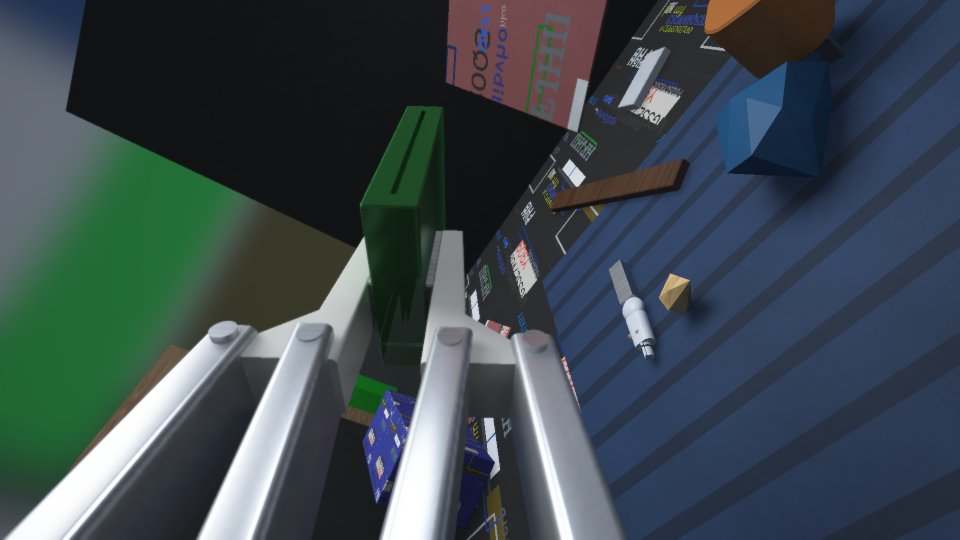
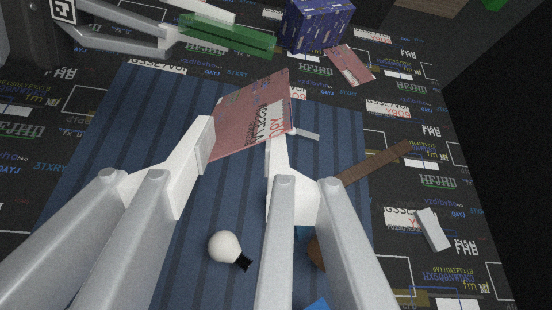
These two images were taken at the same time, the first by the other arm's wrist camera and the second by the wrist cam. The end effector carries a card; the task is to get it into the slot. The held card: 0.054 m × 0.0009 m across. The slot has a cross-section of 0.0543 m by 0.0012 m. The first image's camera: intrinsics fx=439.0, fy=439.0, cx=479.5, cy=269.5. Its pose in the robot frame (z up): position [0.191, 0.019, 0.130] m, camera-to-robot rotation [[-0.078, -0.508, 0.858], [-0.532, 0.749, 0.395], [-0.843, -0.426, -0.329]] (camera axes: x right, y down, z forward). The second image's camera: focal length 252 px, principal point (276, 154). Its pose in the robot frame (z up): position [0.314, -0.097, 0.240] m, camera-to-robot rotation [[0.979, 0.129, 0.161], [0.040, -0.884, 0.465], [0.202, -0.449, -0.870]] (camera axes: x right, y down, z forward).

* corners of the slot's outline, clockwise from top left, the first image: (421, 111), (425, 111), (397, 191), (390, 191)
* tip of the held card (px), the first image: (503, 104)
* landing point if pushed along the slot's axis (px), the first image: (502, 117)
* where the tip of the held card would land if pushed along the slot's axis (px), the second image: (253, 82)
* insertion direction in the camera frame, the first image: [-0.03, 0.81, 0.59]
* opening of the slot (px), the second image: (226, 38)
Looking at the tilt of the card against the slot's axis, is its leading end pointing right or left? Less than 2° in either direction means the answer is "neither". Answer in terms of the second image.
neither
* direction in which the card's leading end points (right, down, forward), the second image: [0.02, -0.57, 0.82]
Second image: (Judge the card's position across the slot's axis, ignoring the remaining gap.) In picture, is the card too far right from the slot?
Yes
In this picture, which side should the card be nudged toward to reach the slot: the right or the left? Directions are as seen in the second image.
It should be nudged toward the left.
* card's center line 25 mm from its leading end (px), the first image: (516, 1)
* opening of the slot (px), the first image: (411, 143)
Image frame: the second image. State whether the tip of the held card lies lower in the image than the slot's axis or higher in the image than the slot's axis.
lower
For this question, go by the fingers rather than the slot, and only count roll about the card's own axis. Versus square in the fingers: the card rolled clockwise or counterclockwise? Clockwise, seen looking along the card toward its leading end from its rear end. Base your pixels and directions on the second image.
counterclockwise
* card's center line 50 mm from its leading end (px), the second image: (244, 115)
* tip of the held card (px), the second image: (252, 83)
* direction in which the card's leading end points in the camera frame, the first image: [-0.10, 0.82, 0.56]
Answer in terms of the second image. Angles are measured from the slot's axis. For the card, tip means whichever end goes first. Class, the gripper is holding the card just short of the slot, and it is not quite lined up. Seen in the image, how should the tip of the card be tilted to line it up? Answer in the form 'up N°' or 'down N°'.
down 4°
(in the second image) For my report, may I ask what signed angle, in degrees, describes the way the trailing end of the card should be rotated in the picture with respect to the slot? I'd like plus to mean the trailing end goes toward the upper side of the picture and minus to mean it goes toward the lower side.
+4°
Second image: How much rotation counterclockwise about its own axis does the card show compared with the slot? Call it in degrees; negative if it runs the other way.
41
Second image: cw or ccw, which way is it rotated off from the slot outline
ccw
